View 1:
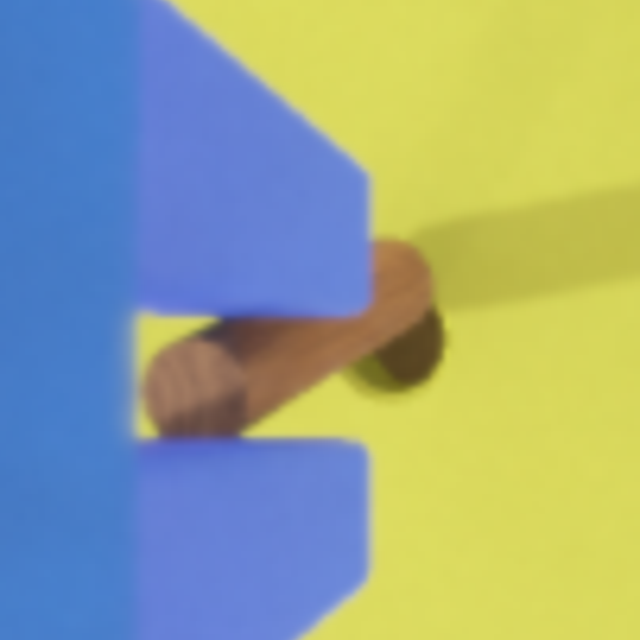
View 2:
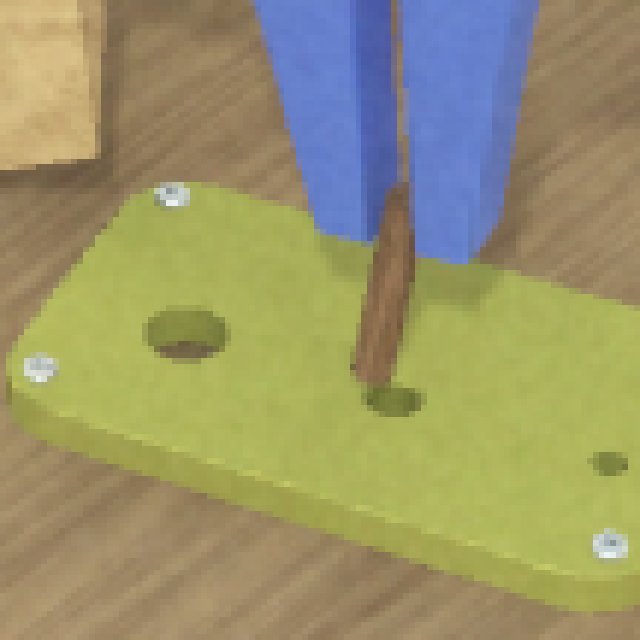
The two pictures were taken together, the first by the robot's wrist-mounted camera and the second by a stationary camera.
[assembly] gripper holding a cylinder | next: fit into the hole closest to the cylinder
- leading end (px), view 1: (389, 283)
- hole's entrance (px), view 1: (390, 339)
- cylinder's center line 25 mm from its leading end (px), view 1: (218, 381)
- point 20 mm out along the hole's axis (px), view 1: (258, 360)
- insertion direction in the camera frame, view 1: [0.38, -0.06, 0.92]
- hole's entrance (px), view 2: (393, 397)
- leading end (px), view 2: (371, 370)
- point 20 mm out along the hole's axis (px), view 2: (396, 266)
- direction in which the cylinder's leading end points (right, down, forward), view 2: [-0.04, 0.79, 0.61]
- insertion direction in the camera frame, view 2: [0.08, 0.84, 0.54]
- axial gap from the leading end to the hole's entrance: 2.4 mm
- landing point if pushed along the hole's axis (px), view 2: (371, 385)
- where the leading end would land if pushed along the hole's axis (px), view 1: (402, 282)
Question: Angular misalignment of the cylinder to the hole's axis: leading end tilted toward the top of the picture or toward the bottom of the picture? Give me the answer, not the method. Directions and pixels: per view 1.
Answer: up
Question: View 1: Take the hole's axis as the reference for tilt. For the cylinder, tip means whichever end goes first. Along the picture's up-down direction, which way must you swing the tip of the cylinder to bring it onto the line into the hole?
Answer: Downward
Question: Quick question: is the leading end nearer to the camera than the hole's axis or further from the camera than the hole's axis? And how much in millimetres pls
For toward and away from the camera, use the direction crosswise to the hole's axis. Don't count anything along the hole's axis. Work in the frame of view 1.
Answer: nearer, 1.1 mm
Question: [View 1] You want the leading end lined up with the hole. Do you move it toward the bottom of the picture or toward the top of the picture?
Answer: down
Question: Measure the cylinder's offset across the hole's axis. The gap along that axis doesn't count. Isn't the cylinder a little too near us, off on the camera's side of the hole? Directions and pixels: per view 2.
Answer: No
